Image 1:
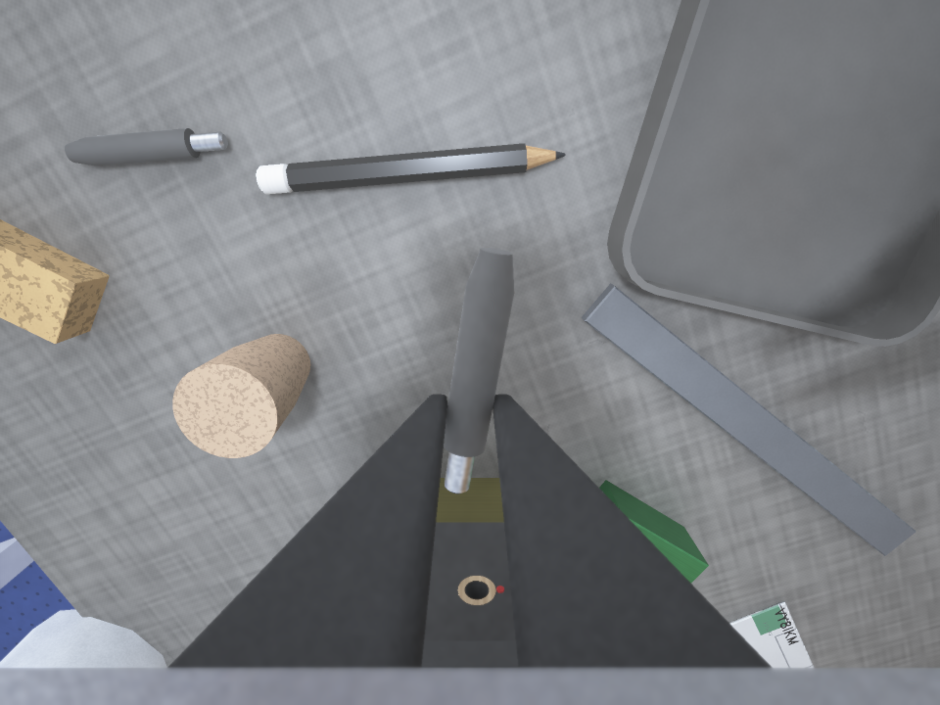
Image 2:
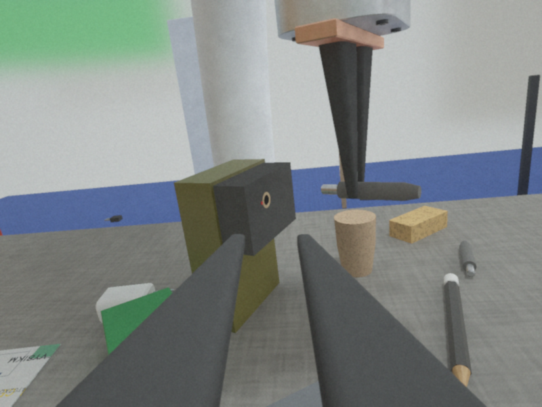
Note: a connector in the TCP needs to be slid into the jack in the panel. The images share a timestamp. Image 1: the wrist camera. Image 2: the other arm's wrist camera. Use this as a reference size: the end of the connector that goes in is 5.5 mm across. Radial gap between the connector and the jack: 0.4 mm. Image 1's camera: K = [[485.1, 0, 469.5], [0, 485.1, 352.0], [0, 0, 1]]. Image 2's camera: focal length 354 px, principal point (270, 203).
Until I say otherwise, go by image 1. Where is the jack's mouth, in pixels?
(476, 589)
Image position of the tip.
(456, 488)
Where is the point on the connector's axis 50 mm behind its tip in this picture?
(494, 260)
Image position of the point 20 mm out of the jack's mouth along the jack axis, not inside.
(477, 523)
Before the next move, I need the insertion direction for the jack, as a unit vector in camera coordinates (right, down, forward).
[0.00, 0.95, 0.32]
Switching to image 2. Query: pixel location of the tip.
(322, 189)
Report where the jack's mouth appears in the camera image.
(266, 199)
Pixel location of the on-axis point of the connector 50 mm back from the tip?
(415, 192)
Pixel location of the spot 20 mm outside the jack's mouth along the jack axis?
(297, 201)
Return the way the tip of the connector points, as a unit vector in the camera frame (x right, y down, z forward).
[-0.80, -0.05, 0.60]
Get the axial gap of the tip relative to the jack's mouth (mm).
34 mm
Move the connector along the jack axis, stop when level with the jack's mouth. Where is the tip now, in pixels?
(269, 188)
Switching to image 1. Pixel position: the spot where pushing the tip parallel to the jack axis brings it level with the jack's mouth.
(457, 609)
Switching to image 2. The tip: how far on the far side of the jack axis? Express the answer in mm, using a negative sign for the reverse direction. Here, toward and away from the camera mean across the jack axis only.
3
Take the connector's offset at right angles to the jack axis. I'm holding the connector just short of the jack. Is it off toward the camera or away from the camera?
It's off away from the camera.
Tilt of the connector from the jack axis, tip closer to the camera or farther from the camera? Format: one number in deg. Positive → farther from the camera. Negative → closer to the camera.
8.9
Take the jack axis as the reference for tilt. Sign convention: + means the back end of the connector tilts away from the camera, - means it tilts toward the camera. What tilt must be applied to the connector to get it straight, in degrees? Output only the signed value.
+8.9
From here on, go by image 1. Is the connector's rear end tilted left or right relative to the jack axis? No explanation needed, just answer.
Right
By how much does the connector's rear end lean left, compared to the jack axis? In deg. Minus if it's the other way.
-8.6
